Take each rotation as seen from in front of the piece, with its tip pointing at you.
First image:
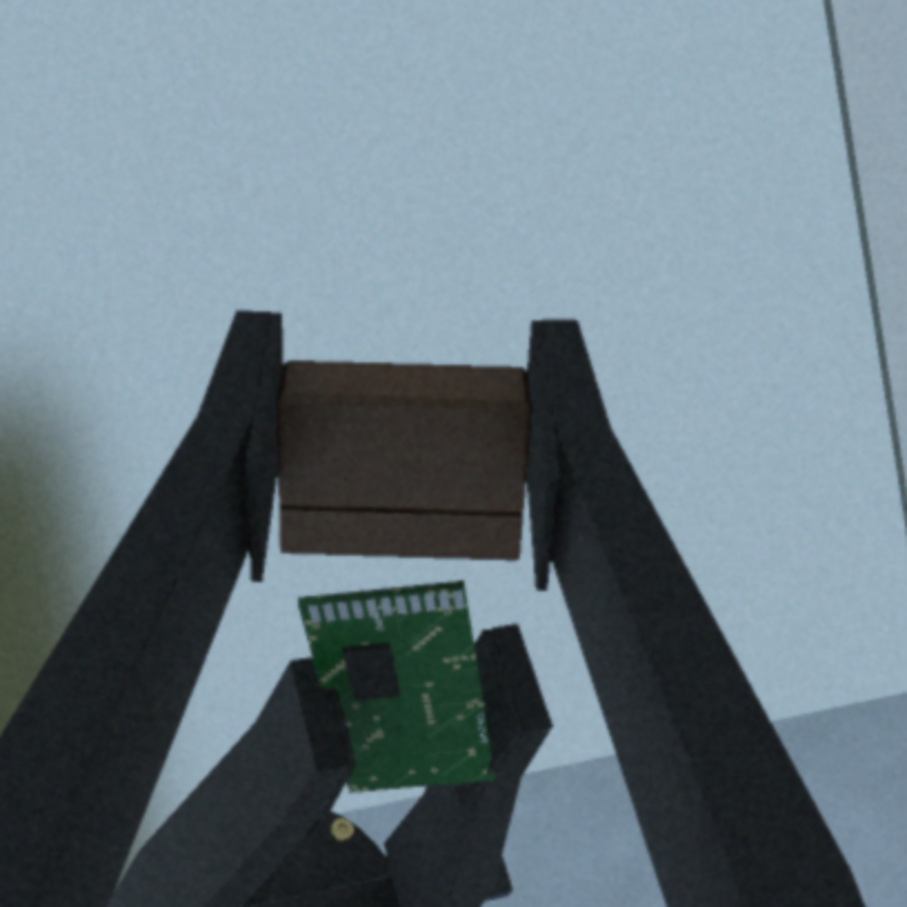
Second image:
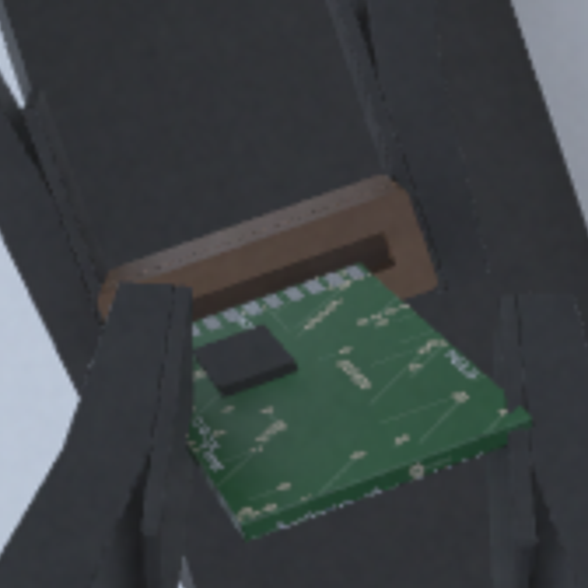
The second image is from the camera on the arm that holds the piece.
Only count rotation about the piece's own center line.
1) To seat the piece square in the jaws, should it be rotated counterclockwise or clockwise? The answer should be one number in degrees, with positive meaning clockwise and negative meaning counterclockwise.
-17

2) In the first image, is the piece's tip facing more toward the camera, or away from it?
toward

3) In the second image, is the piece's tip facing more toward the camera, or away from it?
away
